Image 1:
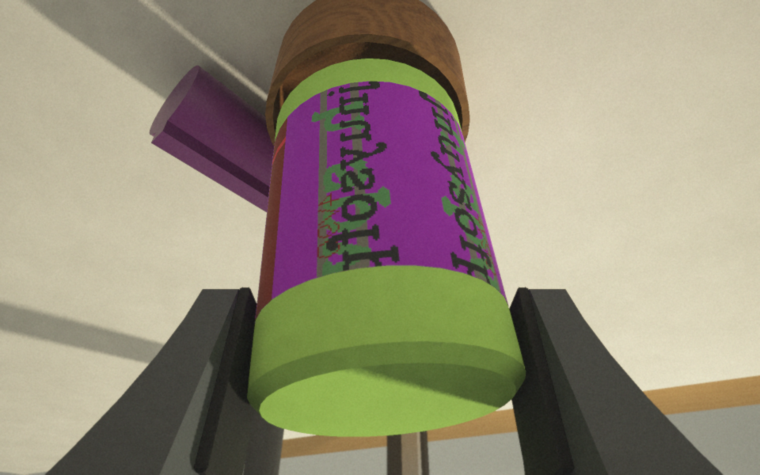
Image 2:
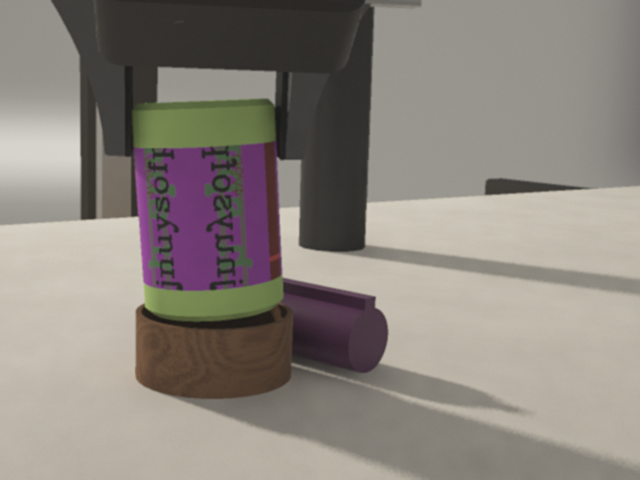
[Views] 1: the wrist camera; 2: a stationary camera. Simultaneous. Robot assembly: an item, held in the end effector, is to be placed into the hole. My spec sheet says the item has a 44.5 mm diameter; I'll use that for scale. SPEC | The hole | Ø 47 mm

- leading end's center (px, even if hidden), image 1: [368, 136]
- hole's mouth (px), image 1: [368, 131]
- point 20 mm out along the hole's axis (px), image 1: [366, 190]
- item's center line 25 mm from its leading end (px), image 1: [374, 213]
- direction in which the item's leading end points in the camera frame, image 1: [-0.07, -0.81, 0.59]
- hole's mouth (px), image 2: [215, 310]
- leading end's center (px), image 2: [215, 305]
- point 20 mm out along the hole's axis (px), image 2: [216, 249]
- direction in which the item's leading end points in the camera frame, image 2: [0.04, 0.99, 0.16]
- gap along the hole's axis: 1.6 mm
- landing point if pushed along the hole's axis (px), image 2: [215, 310]
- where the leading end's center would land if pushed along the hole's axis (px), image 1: [368, 131]

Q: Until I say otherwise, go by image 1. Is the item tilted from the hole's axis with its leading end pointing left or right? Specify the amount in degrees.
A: 4.2 degrees left

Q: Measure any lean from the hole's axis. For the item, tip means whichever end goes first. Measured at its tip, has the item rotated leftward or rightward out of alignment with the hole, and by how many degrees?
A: Leftward, 4.2°
